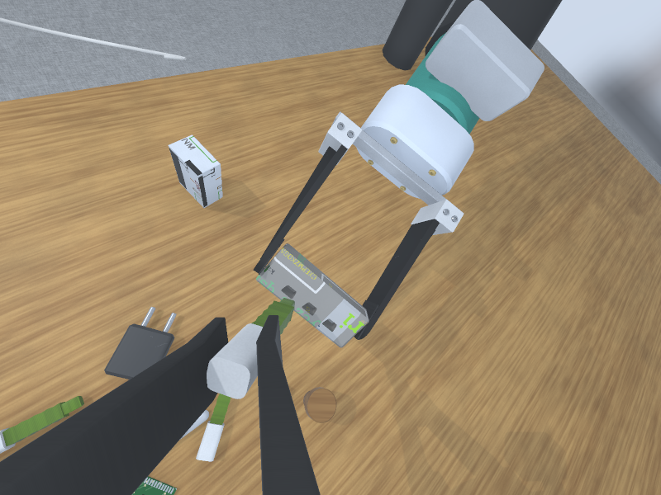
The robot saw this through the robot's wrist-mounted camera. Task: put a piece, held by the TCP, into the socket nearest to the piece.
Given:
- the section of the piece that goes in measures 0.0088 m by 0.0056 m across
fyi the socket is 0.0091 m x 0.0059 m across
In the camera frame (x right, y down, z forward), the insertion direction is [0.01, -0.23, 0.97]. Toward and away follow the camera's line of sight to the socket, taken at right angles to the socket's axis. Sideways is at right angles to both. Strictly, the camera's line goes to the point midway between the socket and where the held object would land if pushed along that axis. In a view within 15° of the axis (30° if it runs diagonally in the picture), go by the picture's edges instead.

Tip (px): (288, 303)
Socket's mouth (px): (289, 291)
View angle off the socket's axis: 24.6 degrees
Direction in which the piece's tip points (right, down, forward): [0.12, -0.14, 0.98]
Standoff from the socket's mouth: 15.7 mm
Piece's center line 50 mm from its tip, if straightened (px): (266, 360)
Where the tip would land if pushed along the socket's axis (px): (292, 292)

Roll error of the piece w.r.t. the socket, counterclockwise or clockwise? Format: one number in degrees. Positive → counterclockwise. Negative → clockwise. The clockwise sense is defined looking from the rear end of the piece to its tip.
26.8

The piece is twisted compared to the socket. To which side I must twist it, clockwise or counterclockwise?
Clockwise

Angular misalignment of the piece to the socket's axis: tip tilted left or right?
Right

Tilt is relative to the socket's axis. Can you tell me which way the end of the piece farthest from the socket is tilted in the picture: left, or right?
Left

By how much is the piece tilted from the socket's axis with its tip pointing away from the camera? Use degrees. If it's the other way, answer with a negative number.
2.6

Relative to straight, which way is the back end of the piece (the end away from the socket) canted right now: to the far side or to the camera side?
Camera side
